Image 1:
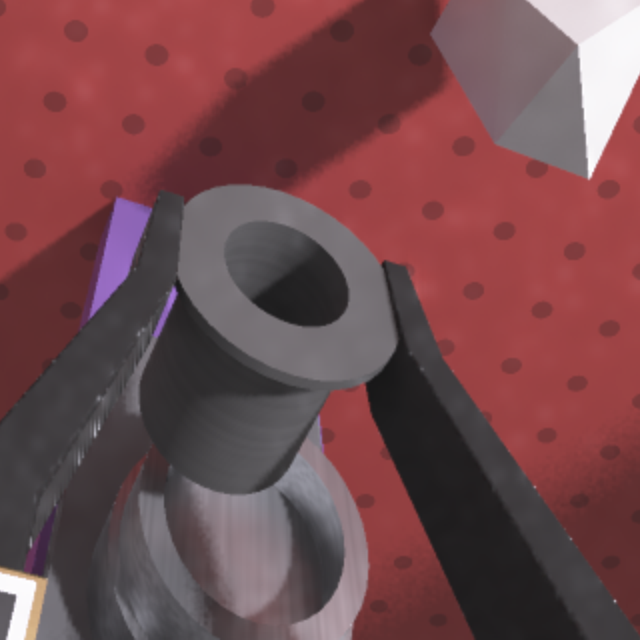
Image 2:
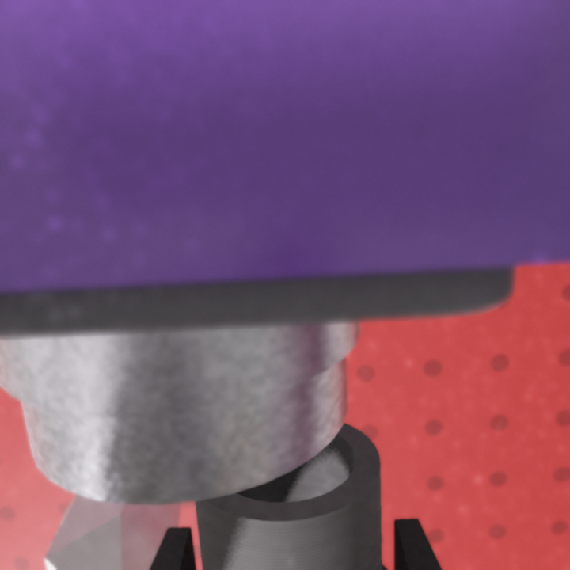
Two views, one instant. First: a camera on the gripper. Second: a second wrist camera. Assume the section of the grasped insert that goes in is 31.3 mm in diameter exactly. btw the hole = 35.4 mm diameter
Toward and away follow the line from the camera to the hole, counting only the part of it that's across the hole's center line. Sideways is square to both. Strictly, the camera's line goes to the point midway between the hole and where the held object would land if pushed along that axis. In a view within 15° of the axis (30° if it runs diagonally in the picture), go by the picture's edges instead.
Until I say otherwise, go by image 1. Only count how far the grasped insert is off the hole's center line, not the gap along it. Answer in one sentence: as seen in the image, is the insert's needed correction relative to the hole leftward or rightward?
Its needed correction is rightward.

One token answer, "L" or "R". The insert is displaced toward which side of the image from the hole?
L

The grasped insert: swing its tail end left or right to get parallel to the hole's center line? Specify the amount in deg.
left, 1 deg

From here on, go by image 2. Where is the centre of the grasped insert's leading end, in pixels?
(285, 458)

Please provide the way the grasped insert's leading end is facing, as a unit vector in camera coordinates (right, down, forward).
[-0.06, -0.97, -0.23]

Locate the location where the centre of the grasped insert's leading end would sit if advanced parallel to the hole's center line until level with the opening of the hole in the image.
(280, 380)

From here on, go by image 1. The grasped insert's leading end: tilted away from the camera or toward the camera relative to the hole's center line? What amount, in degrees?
away, 1 deg

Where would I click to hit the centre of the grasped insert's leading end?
(219, 408)

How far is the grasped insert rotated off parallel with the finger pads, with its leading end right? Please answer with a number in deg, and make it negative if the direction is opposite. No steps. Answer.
0

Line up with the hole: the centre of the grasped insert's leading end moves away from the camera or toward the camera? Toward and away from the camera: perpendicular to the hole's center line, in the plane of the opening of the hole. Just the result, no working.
toward

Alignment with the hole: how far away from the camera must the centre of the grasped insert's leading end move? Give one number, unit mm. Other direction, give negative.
-1

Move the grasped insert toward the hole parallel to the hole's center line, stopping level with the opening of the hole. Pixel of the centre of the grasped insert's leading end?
(193, 462)

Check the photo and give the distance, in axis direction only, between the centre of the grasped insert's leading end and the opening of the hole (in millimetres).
14 mm

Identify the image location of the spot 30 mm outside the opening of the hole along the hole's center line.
(316, 395)

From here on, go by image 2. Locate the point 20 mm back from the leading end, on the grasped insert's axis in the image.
(292, 559)

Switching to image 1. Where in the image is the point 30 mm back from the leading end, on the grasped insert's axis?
(278, 287)

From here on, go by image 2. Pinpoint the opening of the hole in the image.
(196, 404)

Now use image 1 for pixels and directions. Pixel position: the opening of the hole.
(255, 514)

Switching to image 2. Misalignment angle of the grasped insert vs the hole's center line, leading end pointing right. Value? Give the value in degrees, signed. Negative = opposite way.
0
